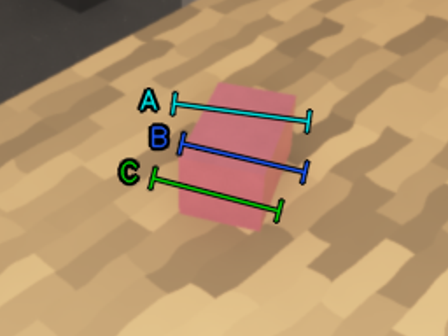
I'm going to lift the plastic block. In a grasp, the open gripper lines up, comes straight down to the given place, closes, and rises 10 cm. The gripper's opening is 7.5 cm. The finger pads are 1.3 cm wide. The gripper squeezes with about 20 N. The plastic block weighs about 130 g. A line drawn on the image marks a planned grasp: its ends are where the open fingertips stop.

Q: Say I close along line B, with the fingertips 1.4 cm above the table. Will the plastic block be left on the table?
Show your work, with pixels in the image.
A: Open fingertips: (181, 143) and (304, 172)
Way in: clear.
The fingers overlap it by 2.7 cm from their tips.
Width at the pads: 4.7 cm
Once gripped, the pads press on it head-on.
Weight: about 130 g
Center of mass: (238, 153), 0.5 cm horizontally from the middle of where it's gripped
The pads can hold that.
Answer: No
